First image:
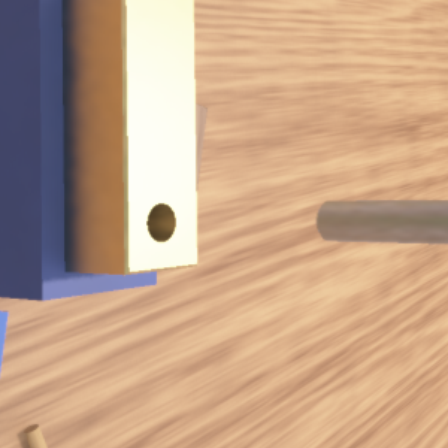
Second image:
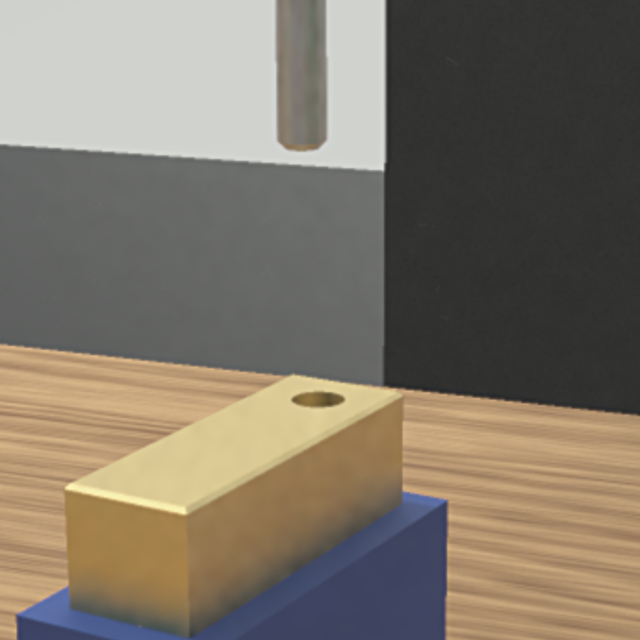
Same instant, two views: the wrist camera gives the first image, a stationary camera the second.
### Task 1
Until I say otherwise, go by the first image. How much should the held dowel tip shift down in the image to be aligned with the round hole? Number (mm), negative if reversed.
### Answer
0.4
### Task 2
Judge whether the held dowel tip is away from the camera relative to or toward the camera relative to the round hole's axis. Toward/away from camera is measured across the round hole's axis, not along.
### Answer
Away
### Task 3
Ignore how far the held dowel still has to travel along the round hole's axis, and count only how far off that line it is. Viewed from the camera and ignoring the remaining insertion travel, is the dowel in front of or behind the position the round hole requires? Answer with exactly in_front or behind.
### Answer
behind
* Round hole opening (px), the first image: (161, 222)
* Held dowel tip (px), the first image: (323, 220)
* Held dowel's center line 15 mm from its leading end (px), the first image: (393, 221)
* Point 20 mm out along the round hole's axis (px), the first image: (234, 222)
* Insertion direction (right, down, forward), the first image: [-0.86, 0.03, 0.51]
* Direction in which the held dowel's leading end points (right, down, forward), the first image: [-0.86, 0.02, 0.50]
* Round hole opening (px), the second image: (318, 399)
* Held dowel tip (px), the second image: (302, 148)
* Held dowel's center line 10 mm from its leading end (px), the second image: (301, 82)
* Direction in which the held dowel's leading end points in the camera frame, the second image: [0.02, 0.95, 0.31]
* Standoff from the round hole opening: 39.9 mm
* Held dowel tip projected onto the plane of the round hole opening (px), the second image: (304, 397)
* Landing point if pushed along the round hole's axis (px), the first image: (170, 221)
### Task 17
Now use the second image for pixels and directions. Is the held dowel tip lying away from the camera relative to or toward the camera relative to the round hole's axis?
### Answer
Away
